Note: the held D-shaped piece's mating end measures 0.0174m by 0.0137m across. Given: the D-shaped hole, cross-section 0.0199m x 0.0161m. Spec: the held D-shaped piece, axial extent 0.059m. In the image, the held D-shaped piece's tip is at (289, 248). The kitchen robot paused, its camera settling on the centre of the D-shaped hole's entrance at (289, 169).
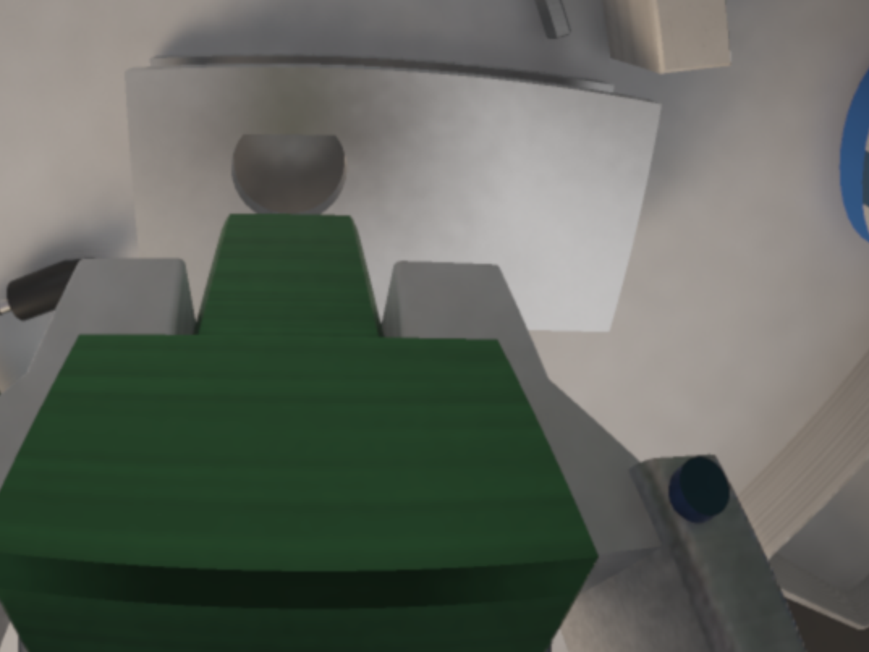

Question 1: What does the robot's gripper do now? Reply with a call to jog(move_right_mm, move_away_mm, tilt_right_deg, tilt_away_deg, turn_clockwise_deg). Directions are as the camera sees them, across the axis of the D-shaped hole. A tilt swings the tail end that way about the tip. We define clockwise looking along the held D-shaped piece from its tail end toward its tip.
jog(-0.3, -0.8, 0, 0, 0)
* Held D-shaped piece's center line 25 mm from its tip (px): (288, 359)
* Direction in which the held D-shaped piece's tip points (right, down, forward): [0.00, -0.54, 0.84]
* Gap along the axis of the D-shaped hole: 33.2 mm
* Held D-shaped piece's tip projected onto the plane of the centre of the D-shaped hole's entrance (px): (290, 173)
